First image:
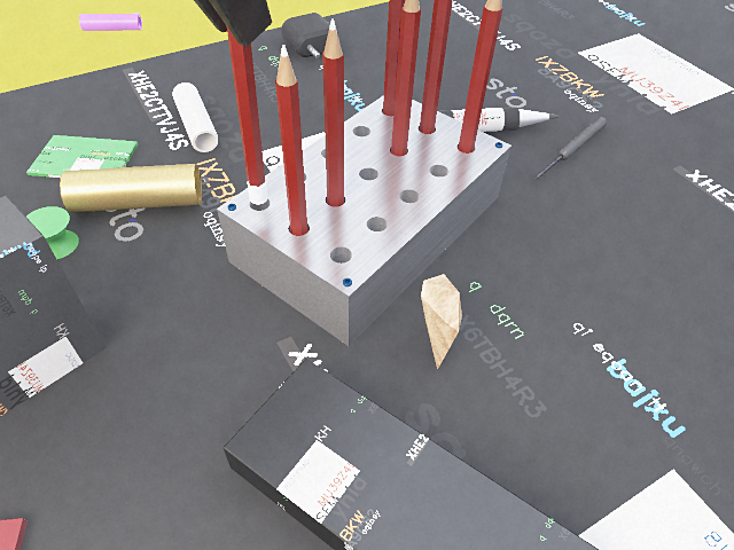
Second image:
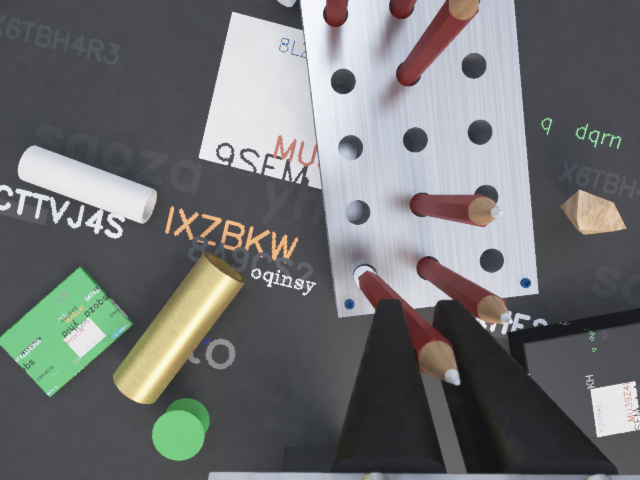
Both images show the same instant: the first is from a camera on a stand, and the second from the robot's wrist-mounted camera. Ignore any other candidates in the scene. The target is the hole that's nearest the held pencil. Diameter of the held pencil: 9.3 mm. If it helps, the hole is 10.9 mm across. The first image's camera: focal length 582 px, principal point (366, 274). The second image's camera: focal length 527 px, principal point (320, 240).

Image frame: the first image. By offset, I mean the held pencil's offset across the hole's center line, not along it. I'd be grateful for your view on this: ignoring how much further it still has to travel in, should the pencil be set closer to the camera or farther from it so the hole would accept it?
closer
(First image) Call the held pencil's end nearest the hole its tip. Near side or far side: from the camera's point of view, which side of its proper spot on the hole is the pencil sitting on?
Far side
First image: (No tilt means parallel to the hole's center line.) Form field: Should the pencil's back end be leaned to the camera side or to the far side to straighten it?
The back end should be leaned 2° to the far side.
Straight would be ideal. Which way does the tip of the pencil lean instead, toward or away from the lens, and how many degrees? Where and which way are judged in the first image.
Away from the lens, 2°
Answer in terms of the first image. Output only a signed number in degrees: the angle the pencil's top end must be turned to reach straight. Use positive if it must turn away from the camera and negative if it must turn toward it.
2
